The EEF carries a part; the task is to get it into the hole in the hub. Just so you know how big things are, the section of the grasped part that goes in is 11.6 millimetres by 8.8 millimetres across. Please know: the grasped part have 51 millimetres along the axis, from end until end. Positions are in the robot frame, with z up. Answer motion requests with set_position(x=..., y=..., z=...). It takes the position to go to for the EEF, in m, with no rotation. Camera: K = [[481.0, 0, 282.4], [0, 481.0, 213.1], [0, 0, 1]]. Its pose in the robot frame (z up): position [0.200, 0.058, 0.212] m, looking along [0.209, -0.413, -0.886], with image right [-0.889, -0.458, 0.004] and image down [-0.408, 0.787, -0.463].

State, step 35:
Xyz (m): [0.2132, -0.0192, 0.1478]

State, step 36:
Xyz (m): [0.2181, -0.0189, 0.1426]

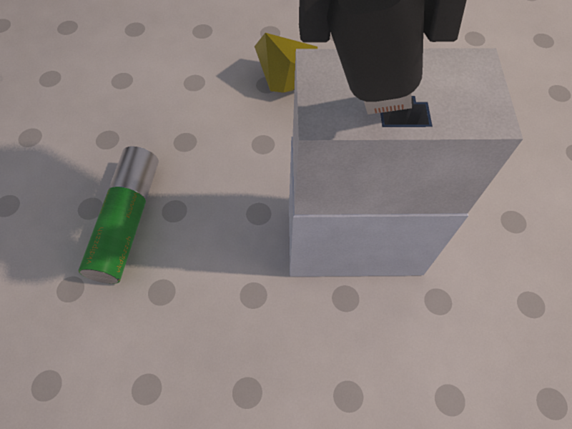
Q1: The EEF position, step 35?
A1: [0.2132, -0.0192, 0.1478]
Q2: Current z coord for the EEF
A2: 0.1426
